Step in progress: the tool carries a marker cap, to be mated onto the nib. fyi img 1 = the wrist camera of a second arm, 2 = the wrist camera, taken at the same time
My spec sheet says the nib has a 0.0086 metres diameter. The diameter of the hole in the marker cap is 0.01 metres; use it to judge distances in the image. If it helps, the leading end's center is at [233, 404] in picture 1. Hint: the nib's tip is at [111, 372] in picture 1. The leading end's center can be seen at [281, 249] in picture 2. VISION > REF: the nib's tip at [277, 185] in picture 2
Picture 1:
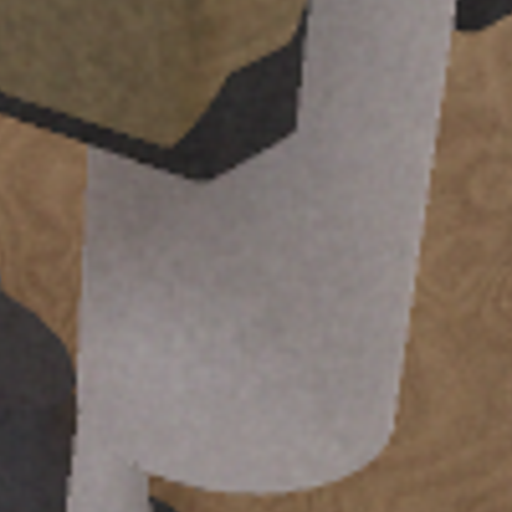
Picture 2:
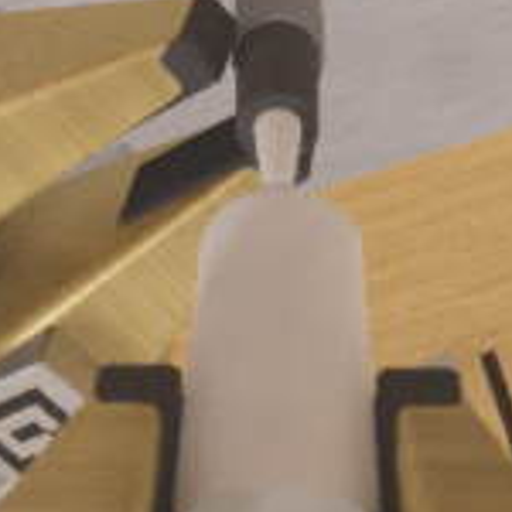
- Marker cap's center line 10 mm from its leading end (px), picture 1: [253, 200]
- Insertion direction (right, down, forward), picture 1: [-0.02, 0.92, 0.40]
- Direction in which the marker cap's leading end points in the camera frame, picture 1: [-0.05, 0.90, 0.43]
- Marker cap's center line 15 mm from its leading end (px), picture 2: [279, 386]
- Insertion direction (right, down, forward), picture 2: [-0.02, -0.47, 0.88]
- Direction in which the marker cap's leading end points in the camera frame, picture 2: [-0.01, -0.52, 0.86]
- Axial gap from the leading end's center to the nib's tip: 0.5 mm
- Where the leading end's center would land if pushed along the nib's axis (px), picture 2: [281, 245]
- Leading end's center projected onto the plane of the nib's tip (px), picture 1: [233, 414]
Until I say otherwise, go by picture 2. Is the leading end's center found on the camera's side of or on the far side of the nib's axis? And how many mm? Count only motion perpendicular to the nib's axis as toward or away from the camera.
6.4 mm to the far side
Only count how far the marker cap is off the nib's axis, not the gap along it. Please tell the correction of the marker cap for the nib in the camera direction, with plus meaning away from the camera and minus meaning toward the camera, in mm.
-6.4 mm
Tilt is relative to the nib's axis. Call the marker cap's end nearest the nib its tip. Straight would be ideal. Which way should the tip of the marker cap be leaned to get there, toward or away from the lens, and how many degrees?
Away from the lens, 3°
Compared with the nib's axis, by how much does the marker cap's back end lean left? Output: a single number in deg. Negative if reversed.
1
